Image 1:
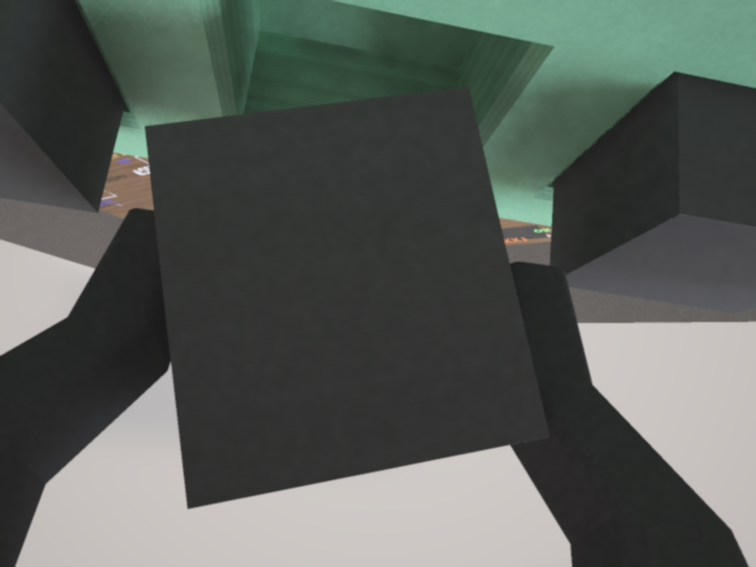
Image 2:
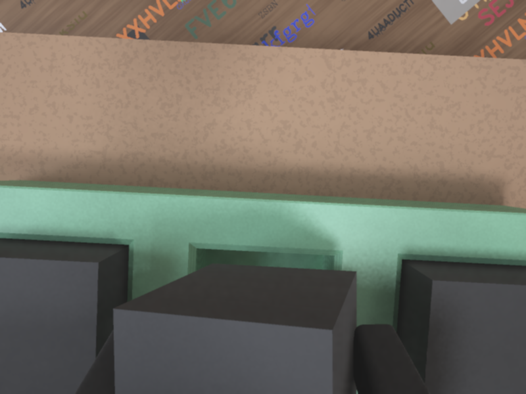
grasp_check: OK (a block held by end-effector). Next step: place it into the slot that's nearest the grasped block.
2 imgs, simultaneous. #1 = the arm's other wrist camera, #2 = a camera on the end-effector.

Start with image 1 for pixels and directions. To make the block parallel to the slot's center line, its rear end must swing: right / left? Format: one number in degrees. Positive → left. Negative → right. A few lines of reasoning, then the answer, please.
Leading end at (314, 170)
30 mm back along its center line: (347, 363)
If it were straight, that would be at (284, 364)
The difference has a component of 62.5 px right
At about 7.04 px/mm, that's 62.5 / 7.04 = 8.9 mm
Its rear end leans asin(8.9 / 30) = 17° that way, so its leading end points left
So: 17

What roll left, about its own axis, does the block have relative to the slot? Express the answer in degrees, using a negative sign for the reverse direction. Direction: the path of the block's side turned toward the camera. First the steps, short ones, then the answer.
Across its leading end, its midline runs from (183, 187) to (439, 153)
Matched to the slot, that would run from (181, 184) to (437, 156)
So it's rolled about 4° left
So: 4

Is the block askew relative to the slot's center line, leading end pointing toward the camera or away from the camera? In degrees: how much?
1° toward

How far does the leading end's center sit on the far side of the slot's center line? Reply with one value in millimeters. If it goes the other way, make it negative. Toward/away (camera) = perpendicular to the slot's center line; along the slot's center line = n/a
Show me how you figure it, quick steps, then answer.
Image 1: leading end at (314, 170), slot at (358, 105)
Image 2: leading end at (281, 340), slot at (261, 321)
Let g be the gap along the axis, d the offset away from image 1's camera, and s the offset to the right in image 1
s ≈ -5.3 mm
In image 1 it looks 10.5 mm out along the axis: 0.86 g + 0.51 d + 0.02 s = 10.5
In image 2 it looks 4.6 mm out along the axis: 0.35 g - 0.94 d - 0.02 s = 4.6
Solving: g = 12.4 mm, d = -0.2 mm
So: -0.2

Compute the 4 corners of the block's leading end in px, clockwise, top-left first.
(144, 125), (468, 86), (420, 197), (208, 228)

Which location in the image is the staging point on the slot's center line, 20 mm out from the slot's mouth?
(342, 222)

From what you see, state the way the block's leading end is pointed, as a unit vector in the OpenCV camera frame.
[-0.18, -0.96, 0.19]

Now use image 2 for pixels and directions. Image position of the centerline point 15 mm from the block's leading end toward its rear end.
(264, 363)

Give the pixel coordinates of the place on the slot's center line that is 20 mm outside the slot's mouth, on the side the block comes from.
(261, 350)

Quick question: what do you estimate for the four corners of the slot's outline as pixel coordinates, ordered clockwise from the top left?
(195, 249), (335, 256), (327, 392), (189, 385)

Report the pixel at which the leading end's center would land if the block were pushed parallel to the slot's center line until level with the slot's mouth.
(279, 323)

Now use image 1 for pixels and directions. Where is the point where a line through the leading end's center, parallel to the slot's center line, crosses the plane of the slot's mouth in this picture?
(325, 98)
